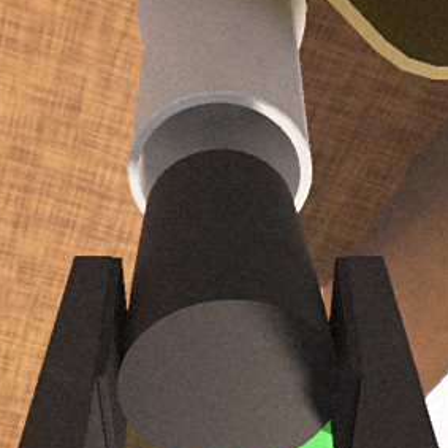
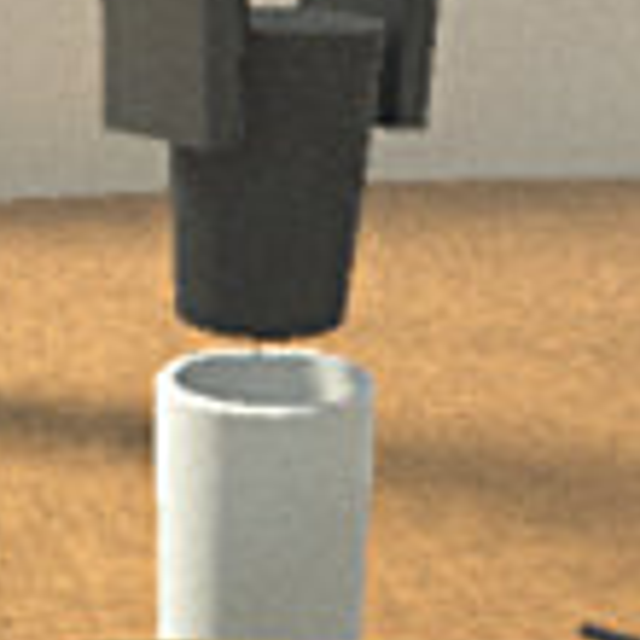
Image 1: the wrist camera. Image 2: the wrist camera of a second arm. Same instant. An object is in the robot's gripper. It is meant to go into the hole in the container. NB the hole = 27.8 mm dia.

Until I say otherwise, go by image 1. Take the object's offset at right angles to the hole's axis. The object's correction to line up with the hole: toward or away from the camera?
Toward
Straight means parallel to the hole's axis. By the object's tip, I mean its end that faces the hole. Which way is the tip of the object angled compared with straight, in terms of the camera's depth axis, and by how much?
Away from the camera, 4.6°
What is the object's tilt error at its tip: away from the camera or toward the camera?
The tip is off by 4.6° away from the camera.
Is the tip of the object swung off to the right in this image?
No.
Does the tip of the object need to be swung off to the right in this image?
Yes.
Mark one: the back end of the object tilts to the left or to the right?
right
